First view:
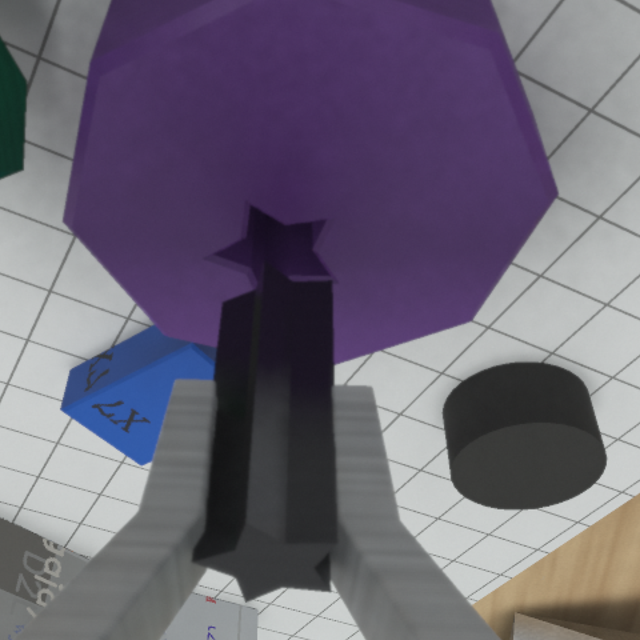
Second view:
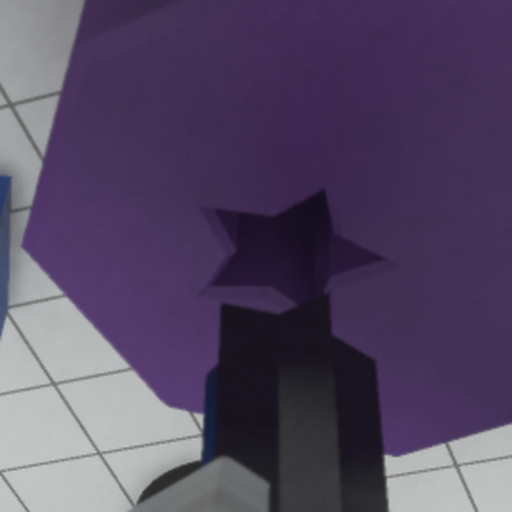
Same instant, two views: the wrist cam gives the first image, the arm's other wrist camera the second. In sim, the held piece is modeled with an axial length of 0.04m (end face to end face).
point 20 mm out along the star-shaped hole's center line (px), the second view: (285, 452)

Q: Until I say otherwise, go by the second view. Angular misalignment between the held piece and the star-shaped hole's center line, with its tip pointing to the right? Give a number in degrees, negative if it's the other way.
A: -1.5
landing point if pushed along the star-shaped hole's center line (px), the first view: (283, 261)
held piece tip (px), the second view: (286, 348)
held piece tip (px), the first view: (281, 304)
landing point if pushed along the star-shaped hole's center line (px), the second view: (287, 270)
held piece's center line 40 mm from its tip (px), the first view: (270, 562)

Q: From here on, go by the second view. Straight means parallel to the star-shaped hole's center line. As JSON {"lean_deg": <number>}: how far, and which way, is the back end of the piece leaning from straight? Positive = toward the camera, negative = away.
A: {"lean_deg": 2.2}

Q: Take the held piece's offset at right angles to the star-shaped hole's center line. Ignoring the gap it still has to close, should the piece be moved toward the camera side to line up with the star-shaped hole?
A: Yes

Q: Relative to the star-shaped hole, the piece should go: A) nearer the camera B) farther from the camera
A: A
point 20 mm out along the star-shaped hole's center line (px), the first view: (272, 359)
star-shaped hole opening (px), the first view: (276, 255)
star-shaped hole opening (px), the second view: (289, 259)

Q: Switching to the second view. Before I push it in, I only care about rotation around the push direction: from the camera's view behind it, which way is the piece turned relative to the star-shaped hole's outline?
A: Clockwise

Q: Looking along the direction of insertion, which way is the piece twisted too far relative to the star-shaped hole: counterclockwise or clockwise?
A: clockwise

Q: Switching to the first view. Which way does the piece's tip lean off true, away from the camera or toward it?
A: Away
